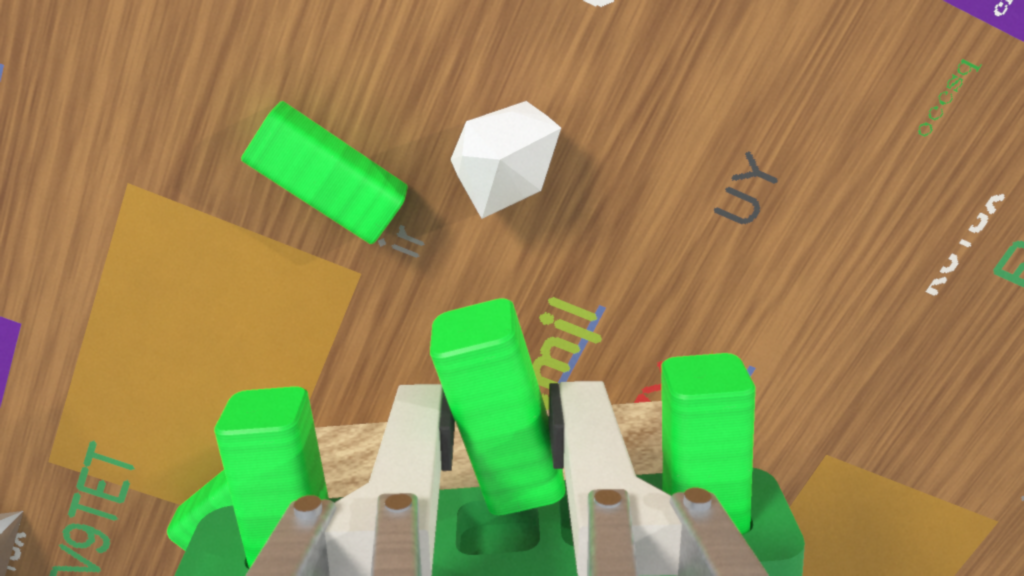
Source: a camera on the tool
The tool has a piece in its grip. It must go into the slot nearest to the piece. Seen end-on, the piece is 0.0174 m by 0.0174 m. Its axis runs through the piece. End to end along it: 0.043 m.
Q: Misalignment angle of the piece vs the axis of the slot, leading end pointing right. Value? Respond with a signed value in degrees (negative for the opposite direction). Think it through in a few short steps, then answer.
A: Leading end at (526, 484)
30 mm back along its center line: (489, 376)
If it were straight, that would be at (515, 367)
The difference has a component of 27.5 px left
At about 4.8 px/mm, that's 27.5 / 4.8 = 5.7 mm
Its rear end leans asin(5.7 / 30) = 11° that way, so its leading end points right
Final answer: +11
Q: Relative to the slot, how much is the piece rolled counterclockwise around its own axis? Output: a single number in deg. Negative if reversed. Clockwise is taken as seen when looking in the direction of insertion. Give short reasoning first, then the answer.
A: Across its leading end, its midline runs from (491, 492) to (561, 476)
Matched to the slot, that would run from (491, 492) to (561, 476)
So it's rolled about 0°
Final answer: 0
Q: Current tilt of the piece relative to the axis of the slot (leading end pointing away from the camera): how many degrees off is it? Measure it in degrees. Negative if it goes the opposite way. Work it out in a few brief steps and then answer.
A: If it were straight, the piece would be seen about 53° from end-on
It's seen about 50° from end-on
Its rear end leans 53 - 50 = 3° closer to the camera, so its leading end points farther from the camera
Final answer: +3
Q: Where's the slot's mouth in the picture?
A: (497, 525)
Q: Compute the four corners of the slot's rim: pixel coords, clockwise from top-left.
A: (457, 502), (537, 496), (541, 550), (454, 556)
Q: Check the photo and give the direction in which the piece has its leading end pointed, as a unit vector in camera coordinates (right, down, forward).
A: [0.26, 0.85, 0.46]
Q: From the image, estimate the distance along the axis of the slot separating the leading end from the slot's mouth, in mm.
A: 10.6 mm
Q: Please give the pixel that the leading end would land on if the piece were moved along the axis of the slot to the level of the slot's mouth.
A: (529, 522)
